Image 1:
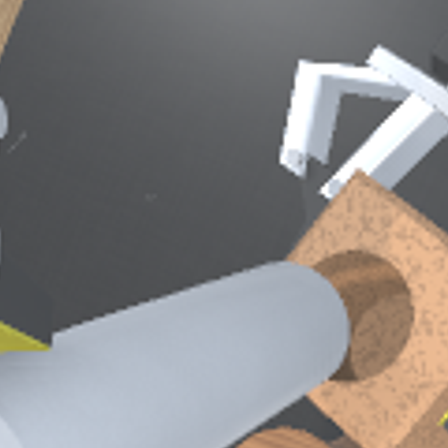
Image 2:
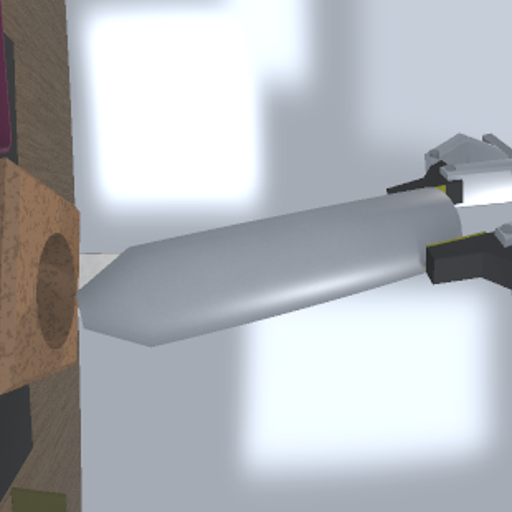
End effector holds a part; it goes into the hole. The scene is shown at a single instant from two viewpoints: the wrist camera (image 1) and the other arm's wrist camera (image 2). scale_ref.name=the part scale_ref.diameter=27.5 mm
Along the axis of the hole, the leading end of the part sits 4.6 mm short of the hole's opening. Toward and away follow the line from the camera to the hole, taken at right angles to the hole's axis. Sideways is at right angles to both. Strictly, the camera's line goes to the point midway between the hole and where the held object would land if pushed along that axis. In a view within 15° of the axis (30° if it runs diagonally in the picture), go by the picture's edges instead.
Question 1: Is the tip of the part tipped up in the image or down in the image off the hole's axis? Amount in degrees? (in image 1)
Up, 18°
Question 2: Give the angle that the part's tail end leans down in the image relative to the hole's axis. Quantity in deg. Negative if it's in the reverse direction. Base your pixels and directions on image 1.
18
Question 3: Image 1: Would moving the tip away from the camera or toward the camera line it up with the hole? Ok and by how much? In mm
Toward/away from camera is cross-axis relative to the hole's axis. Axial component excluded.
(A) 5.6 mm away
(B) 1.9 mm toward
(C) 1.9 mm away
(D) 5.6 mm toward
D
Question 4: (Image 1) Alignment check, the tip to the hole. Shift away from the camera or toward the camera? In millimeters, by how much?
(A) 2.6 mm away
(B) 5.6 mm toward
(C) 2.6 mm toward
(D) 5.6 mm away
B
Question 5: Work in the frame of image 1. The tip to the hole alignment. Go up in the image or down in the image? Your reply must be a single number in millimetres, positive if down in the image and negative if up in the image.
-3.7
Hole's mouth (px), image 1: [349, 315]
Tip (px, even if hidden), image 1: [313, 314]
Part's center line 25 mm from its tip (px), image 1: [271, 334]
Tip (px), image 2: [79, 310]
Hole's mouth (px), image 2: [58, 291]
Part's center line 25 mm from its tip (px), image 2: [170, 290]
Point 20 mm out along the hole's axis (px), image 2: [134, 292]
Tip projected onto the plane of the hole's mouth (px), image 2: [63, 310]
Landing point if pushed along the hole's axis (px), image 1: [321, 318]
